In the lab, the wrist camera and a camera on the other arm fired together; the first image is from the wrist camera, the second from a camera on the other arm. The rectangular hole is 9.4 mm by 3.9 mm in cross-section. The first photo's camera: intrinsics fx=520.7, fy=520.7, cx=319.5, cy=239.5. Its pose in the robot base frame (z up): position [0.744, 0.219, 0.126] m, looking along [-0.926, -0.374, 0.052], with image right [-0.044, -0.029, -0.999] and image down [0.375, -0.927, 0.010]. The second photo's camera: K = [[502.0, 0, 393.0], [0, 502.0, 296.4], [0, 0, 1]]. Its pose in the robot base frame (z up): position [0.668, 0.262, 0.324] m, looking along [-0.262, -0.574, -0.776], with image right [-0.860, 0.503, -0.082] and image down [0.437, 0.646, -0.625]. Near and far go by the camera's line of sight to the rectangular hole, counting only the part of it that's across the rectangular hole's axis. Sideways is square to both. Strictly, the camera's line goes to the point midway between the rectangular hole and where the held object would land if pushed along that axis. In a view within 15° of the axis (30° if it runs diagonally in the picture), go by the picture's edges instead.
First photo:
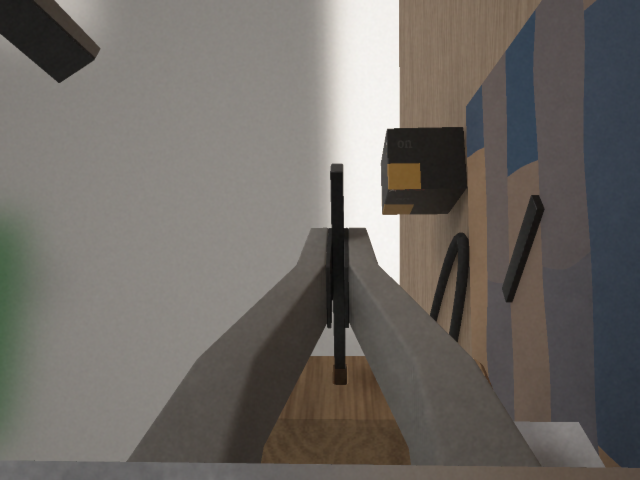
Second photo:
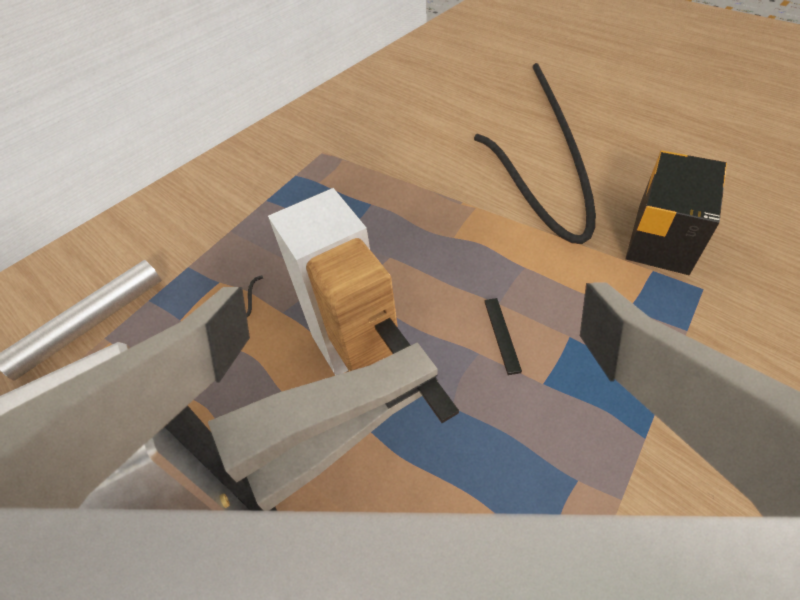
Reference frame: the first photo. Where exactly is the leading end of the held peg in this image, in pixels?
(340, 360)
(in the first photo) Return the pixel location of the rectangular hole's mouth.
(340, 374)
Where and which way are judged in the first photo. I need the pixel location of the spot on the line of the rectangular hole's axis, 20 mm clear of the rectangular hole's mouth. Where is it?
(339, 315)
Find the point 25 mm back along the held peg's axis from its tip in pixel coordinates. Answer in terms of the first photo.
(338, 284)
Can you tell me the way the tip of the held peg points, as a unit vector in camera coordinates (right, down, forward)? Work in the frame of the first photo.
[0.03, 0.93, 0.37]
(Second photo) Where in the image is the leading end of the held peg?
(382, 323)
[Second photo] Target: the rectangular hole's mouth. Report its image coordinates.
(377, 316)
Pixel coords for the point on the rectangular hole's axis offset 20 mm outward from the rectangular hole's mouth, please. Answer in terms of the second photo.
(398, 345)
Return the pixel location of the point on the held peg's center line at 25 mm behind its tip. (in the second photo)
(409, 360)
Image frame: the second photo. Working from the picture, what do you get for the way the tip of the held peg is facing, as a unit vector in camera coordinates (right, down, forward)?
[-0.50, -0.65, 0.57]
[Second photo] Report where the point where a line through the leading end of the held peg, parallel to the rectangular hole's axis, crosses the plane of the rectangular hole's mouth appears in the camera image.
(377, 316)
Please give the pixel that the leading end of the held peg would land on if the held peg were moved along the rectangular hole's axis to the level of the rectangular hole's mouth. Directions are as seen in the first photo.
(340, 374)
